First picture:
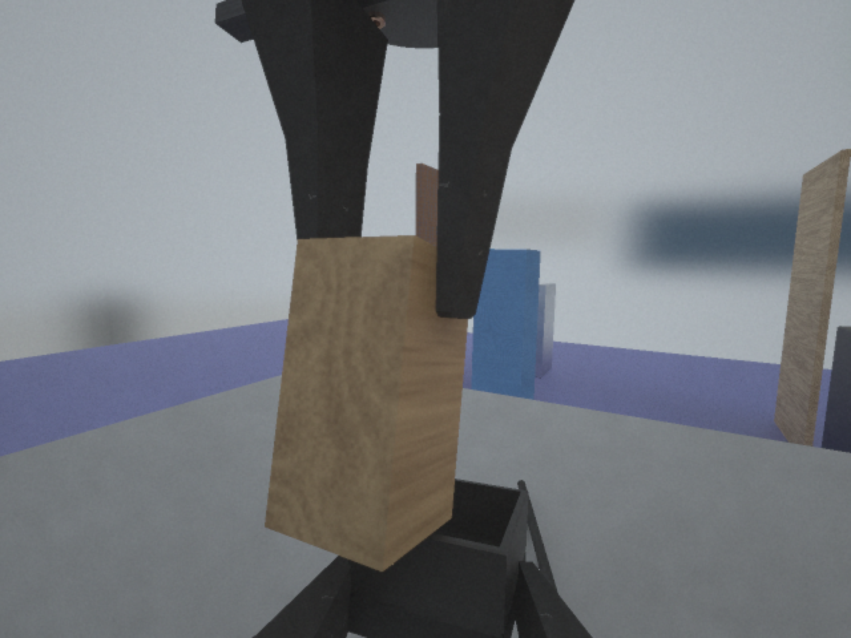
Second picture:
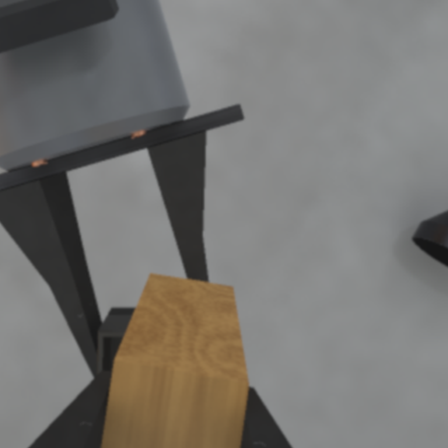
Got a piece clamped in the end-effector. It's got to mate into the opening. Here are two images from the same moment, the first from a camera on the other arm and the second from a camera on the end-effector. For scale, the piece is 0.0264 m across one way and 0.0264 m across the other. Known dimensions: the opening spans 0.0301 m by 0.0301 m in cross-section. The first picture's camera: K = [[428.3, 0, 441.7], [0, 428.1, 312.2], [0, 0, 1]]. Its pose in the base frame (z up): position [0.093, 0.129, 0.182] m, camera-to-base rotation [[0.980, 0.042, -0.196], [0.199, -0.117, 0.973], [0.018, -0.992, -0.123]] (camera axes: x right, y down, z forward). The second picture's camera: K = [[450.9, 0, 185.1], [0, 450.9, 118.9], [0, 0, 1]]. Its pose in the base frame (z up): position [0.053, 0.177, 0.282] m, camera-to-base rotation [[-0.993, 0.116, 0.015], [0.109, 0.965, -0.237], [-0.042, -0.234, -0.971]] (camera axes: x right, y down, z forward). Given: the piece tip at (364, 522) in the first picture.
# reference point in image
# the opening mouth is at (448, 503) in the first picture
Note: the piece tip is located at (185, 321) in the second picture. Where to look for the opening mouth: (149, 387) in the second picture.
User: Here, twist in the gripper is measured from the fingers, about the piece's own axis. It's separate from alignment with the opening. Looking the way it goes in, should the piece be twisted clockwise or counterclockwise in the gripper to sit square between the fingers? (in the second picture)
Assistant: It should be twisted counterclockwise in the gripper.
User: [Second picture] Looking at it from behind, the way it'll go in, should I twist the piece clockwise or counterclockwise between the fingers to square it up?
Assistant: counterclockwise
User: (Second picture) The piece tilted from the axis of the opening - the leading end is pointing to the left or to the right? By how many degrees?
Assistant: 1° right
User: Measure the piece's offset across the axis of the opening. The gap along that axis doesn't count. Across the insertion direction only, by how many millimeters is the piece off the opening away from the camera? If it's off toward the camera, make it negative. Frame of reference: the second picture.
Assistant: -22.4 mm
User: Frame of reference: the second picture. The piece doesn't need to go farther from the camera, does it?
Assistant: Yes, it does.
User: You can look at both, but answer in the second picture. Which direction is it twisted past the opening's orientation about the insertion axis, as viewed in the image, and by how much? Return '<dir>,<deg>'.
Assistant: clockwise,8
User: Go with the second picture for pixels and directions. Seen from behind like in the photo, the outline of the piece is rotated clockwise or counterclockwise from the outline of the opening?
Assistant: clockwise
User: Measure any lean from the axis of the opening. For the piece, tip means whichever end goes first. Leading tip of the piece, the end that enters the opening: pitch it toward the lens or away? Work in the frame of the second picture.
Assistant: Away
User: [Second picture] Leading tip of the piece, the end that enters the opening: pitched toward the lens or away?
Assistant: Toward the lens
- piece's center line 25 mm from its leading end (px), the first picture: (376, 396)
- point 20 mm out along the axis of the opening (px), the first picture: (452, 419)
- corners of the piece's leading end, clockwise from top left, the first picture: (264, 527), (352, 489), (451, 517), (382, 571)
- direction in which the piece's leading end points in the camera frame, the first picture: [-0.09, 0.99, -0.07]
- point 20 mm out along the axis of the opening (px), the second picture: (141, 424)
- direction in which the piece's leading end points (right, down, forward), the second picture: [0.05, 0.03, 1.00]
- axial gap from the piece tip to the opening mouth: 2.3 mm
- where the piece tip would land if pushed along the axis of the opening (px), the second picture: (185, 318)
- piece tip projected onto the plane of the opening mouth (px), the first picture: (363, 533)
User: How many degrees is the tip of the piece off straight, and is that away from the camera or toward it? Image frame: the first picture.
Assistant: 3°, toward the camera
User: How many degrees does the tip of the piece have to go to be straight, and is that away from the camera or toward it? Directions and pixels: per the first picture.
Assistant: 3°, away from the camera
